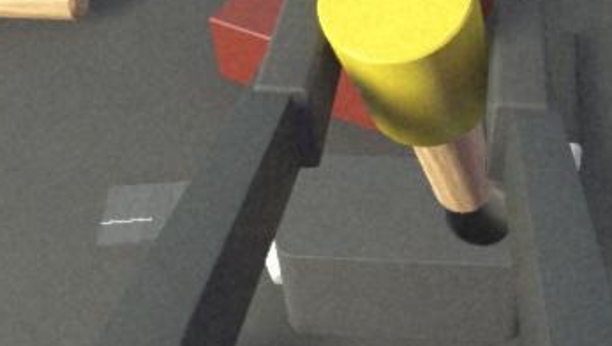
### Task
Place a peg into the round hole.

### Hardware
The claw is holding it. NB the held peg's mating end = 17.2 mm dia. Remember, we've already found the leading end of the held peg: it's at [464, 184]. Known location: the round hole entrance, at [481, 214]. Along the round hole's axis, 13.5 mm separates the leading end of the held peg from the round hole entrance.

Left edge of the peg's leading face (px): [442, 182]
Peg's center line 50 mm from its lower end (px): [438, 110]
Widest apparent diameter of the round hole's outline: 63 px
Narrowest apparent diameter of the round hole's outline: 53 px
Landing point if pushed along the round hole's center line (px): [462, 213]
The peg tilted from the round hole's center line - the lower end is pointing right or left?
Right
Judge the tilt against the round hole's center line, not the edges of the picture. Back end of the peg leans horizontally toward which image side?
Left
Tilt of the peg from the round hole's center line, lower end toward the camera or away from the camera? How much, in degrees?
Away, 19°
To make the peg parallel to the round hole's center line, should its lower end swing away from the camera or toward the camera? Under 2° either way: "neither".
Toward
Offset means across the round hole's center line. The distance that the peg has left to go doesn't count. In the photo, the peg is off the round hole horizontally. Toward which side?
The left side
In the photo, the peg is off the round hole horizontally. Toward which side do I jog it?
The right side
